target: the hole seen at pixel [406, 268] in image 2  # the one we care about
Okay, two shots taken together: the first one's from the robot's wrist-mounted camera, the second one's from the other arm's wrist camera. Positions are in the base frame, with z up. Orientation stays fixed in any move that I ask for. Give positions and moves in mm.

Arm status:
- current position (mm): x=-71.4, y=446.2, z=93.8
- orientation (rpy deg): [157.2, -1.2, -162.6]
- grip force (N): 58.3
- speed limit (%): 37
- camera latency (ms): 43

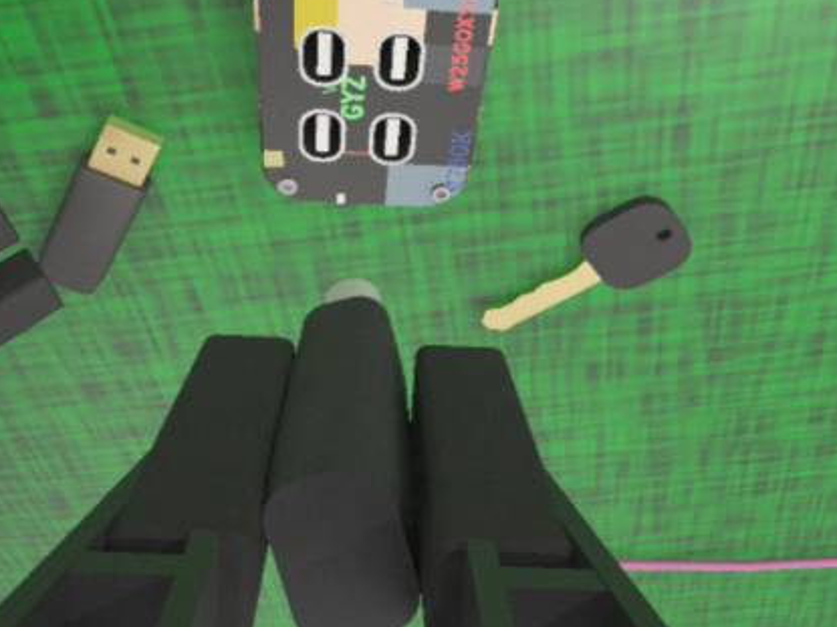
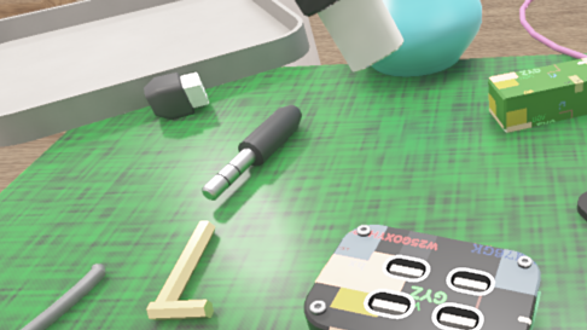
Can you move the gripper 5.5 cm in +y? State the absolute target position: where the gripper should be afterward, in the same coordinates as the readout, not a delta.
x=-71.4, y=501.2, z=93.8
